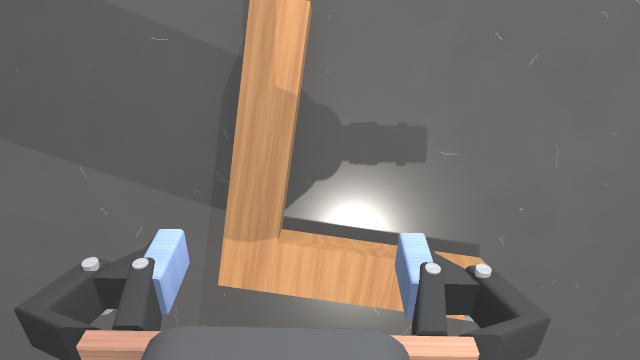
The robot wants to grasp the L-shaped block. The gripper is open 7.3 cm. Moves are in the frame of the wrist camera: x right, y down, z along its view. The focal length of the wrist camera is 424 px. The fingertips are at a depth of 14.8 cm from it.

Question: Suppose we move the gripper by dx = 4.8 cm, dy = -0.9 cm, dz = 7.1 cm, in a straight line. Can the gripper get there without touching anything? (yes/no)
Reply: no

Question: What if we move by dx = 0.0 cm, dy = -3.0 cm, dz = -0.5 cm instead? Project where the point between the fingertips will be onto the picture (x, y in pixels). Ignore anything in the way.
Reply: (290, 162)

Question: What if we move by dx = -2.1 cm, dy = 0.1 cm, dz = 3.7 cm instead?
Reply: (248, 237)
